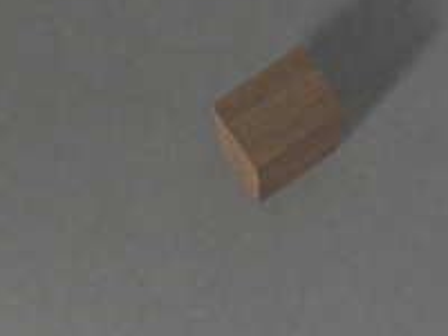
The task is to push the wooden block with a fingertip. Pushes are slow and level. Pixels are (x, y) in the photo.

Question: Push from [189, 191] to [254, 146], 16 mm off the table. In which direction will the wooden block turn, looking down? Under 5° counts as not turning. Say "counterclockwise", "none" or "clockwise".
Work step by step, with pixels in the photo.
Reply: In the photo, it goes mostly right.
The center of mass is at [278, 129].
The push's line passes through the center of mass.
Pushing right, through the center of mass, slides it with almost no turn.
Answer: none
